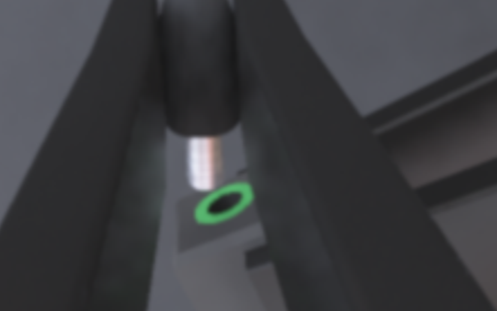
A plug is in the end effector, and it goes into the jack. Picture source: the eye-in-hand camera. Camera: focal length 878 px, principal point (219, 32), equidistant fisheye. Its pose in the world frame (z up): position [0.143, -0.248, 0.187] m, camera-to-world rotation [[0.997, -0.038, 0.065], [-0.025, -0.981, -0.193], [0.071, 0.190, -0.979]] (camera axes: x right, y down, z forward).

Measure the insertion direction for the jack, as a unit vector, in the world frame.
[0.39, -0.92, -0.09]

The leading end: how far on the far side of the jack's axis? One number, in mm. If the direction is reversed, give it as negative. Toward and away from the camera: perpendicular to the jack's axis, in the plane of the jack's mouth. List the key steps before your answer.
Leading end at (207, 183), jack at (224, 203)
Gap along the axis ≈ 6.6 mm
Pushed straight in, it lands at (225, 218)
Its miss has a component of 13.7 px towards the camera
Scale that way ≈ 2.97 px/mm
Offset = 13.7 / 2.97 = 4.6 mm
Final answer: -4.6

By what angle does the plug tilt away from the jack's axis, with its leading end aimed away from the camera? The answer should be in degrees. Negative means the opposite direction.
+10

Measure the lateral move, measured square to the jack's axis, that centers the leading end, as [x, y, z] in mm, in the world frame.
[0.3, 0.6, -4.7]

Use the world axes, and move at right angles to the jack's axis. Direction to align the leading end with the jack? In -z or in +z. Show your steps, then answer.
Move right ≈ 1.0 mm, along [0.91, 0.40, -0.11]
Move away from the camera ≈ 4.6 mm, along [-0.13, 0.04, -0.99]
z: 1.0 × -0.11 + 4.6 × -0.99 = -4.7 mm
Final answer: -z

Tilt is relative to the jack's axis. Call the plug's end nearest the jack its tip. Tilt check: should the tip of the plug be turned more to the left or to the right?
right

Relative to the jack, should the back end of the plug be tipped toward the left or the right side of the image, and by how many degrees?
Toward the left side, 19 degrees

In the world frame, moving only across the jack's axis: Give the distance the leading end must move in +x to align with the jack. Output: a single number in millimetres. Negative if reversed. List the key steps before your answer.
Move right ≈ 1.0 mm, along [0.91, 0.40, -0.11]
Move away from the camera ≈ 4.6 mm, along [-0.13, 0.04, -0.99]
x: 1.0 × 0.91 + 4.6 × -0.13 = 0.3 mm
Final answer: +0.3

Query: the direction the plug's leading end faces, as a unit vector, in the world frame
[0.04, -0.97, -0.22]
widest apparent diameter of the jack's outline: 39 px
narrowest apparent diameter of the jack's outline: 18 px
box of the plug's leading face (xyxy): [194, 176, 220, 190]
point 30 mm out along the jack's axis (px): (141, 38)
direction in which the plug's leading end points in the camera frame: [0.05, 0.91, 0.41]
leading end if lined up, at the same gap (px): (207, 169)
